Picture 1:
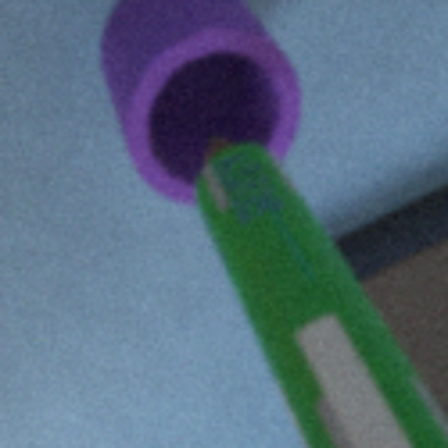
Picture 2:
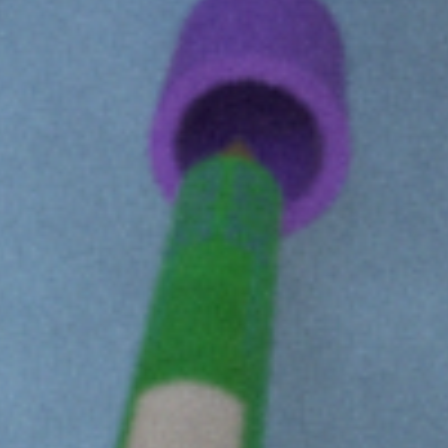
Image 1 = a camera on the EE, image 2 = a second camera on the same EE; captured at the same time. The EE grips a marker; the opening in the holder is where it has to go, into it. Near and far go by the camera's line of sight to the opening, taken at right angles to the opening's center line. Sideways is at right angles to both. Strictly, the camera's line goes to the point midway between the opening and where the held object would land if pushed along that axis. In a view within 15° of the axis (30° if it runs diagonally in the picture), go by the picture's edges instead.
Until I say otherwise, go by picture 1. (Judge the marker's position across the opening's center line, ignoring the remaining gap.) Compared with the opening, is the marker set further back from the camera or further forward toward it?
Further back
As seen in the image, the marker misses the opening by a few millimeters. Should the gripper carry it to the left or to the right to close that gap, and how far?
To the right, 1.3 mm
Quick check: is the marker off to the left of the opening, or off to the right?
It's off to the left.
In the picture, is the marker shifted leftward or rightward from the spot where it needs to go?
It's shifted leftward.
